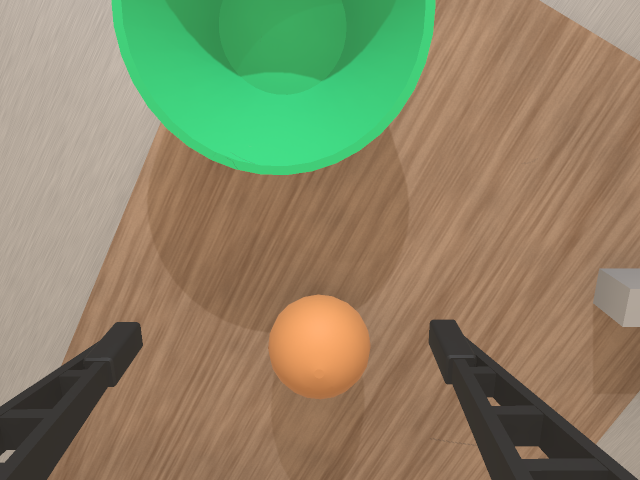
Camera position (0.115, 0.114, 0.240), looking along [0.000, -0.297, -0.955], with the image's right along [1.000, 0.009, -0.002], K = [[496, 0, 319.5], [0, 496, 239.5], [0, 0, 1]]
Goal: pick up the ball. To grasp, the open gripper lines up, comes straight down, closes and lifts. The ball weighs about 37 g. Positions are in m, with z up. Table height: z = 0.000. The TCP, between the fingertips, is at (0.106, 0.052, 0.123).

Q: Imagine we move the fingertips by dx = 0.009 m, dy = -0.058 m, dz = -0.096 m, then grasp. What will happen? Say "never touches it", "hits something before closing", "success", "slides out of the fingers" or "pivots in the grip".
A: success

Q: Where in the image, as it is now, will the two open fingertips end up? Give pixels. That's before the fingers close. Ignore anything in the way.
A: (242, 348) and (398, 347)

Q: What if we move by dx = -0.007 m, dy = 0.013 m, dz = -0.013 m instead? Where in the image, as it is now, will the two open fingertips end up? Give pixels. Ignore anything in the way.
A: (129, 269) and (397, 267)

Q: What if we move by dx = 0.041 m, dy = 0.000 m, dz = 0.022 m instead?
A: (293, 384) and (636, 381)

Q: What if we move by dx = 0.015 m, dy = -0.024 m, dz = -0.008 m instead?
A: (211, 395) and (469, 393)

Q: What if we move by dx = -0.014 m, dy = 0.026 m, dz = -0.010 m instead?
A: (93, 228) and (376, 225)
